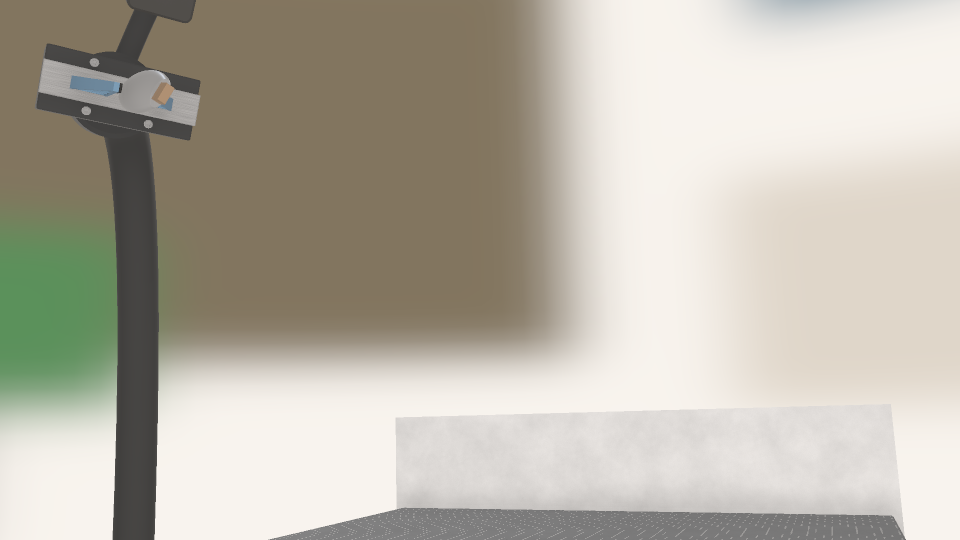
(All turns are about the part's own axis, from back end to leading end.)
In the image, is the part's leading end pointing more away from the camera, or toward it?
toward
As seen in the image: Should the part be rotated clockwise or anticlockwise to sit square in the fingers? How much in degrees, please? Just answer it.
anticlockwise, 21°
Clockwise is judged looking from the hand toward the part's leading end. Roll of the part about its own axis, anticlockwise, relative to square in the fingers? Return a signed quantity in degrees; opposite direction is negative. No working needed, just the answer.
+21
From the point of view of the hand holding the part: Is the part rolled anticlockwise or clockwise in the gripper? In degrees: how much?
anticlockwise, 21°
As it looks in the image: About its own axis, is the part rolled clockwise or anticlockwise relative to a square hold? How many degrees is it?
clockwise, 21°
